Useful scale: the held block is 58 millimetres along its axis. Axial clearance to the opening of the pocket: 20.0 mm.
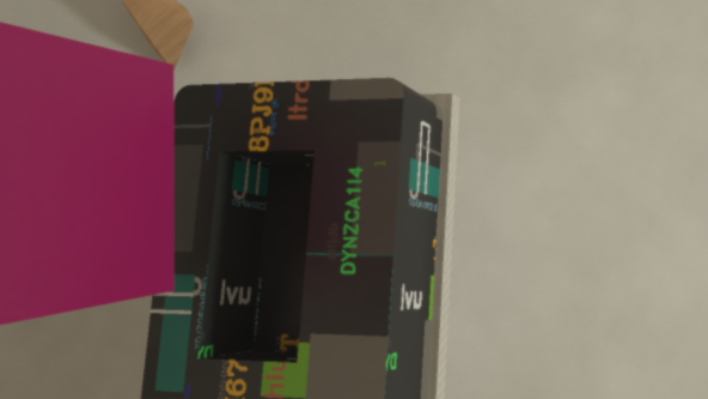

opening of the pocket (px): (256, 253)

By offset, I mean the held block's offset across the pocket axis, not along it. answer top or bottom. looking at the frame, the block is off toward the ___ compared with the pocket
top

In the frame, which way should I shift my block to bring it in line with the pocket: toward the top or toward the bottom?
bottom
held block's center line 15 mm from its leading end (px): (62, 176)

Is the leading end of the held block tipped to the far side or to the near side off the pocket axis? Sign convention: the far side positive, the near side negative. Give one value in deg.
4

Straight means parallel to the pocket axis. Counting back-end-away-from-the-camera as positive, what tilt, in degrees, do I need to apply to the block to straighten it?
4 degrees
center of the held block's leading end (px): (122, 177)

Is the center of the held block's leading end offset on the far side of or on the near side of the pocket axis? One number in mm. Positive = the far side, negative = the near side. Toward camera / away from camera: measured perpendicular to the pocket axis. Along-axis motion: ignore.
23.4

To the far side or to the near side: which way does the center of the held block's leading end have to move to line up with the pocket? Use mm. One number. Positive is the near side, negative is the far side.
23.4
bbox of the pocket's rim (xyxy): [198, 150, 314, 363]
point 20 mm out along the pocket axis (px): (195, 250)
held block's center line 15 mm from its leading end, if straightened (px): (59, 167)
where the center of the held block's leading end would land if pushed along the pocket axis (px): (190, 189)
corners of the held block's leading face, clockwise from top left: (70, 67), (175, 64), (175, 290), (70, 288)
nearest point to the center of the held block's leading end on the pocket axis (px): (195, 250)
